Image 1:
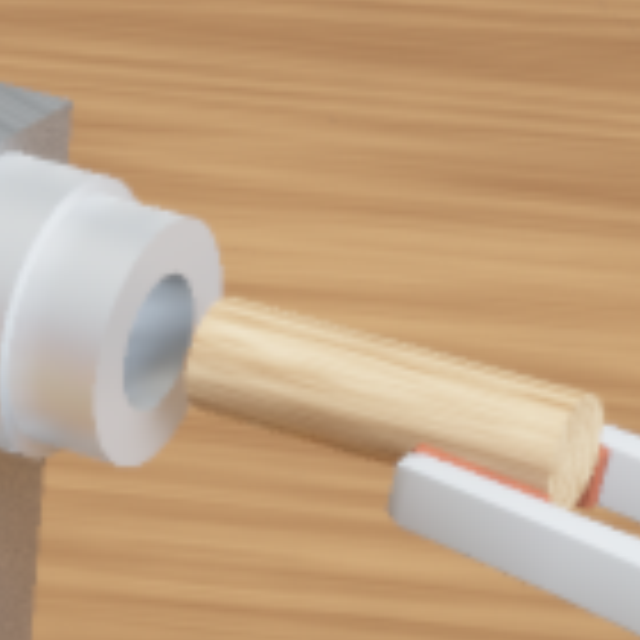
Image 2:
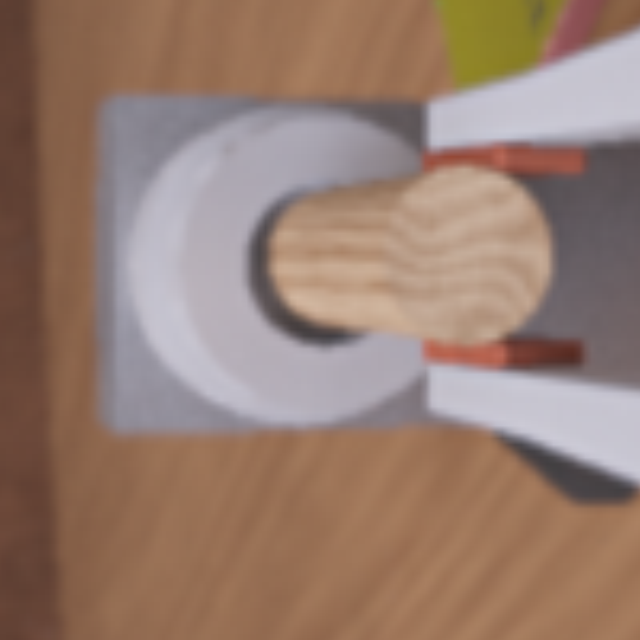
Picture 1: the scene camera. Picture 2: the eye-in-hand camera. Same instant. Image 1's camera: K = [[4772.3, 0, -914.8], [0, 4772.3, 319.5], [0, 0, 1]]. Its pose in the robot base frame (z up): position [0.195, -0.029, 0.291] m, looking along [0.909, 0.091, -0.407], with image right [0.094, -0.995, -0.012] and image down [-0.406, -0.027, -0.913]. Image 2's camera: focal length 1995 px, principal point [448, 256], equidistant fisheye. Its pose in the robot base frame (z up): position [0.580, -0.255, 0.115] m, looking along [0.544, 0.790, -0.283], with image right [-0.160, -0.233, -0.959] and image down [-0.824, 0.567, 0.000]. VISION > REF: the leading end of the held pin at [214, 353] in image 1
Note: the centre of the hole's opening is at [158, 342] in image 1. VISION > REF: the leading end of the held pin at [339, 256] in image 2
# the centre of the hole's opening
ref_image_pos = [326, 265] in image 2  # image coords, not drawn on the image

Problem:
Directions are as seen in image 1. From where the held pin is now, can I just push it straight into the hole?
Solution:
Yes. It's lined up and straight, so push it straight in.
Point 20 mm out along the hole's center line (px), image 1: [324, 390]
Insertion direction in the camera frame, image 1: [-0.77, -0.25, 0.59]
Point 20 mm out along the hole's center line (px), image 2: [377, 266]
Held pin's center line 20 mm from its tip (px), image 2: [392, 256]
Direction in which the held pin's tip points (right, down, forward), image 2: [-0.28, 0.00, 0.96]
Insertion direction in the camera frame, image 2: [-0.28, 0.00, 0.96]
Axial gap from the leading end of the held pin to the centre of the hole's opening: 6.3 mm
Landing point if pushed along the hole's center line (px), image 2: [324, 256]
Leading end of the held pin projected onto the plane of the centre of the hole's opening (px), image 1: [162, 338]

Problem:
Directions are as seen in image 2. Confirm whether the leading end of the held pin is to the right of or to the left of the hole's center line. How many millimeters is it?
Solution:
0.2 mm left
